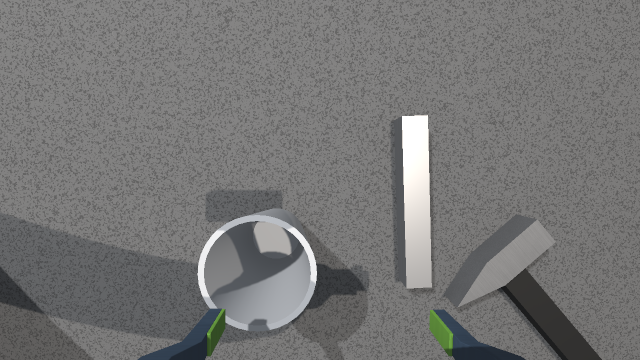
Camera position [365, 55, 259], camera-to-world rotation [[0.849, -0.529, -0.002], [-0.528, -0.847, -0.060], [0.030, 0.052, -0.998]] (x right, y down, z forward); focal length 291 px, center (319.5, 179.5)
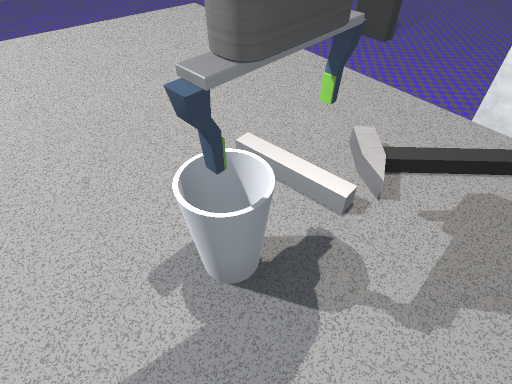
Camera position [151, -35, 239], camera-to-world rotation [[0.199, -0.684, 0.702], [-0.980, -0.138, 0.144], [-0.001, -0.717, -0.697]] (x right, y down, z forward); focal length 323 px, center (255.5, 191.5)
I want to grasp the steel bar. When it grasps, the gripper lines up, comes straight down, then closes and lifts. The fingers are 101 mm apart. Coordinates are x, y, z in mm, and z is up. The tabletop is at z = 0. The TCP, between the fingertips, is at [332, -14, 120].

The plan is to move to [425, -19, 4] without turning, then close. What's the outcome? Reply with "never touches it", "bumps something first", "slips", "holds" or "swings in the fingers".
holds
